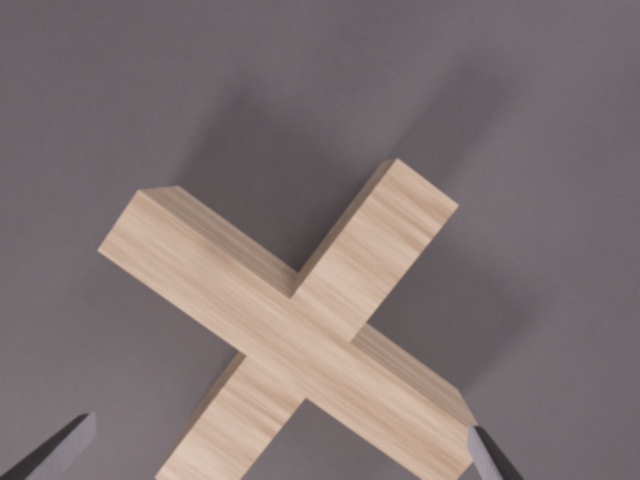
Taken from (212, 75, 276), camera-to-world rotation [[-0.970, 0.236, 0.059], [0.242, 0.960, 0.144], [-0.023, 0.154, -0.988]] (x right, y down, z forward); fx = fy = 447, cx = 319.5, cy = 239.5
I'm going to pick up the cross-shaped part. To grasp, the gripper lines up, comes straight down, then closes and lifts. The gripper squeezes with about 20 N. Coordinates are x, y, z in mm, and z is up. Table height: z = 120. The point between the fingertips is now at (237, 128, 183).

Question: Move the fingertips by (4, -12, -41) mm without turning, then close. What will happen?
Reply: It's held firmly, and lifts cleanly.

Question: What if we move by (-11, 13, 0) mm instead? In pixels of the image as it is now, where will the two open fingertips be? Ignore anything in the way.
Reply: (158, 462) and (526, 474)

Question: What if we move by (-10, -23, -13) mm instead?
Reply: (134, 301) and (474, 310)
